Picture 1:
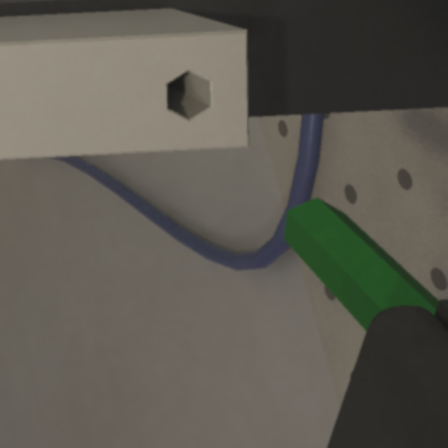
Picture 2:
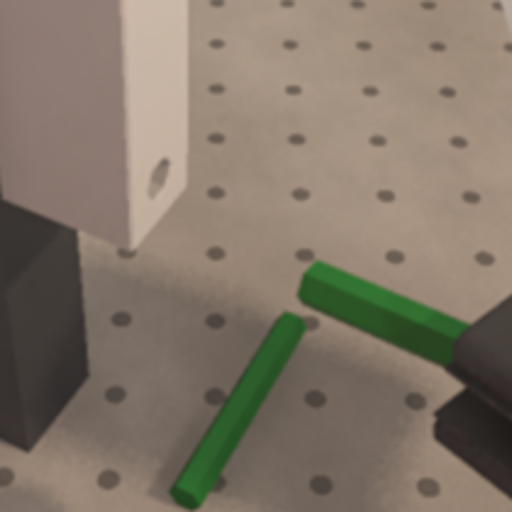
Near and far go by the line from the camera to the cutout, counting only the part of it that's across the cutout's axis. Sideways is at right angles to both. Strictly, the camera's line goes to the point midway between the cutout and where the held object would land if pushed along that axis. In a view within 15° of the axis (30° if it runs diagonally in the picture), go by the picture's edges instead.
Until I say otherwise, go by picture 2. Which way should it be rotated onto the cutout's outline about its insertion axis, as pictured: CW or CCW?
CCW
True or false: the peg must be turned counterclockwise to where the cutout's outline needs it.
True
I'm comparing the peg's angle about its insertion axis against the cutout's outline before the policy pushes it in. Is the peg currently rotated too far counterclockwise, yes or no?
No.
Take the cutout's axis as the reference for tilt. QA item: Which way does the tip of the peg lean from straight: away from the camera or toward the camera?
The tip leans 10° away from the camera.
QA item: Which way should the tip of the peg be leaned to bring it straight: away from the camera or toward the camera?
The tip should be leaned 10° toward the camera.
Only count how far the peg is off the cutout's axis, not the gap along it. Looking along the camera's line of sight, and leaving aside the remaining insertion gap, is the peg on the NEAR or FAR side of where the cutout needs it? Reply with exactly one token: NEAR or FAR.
NEAR
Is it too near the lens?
Yes
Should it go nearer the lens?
No
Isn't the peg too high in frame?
No
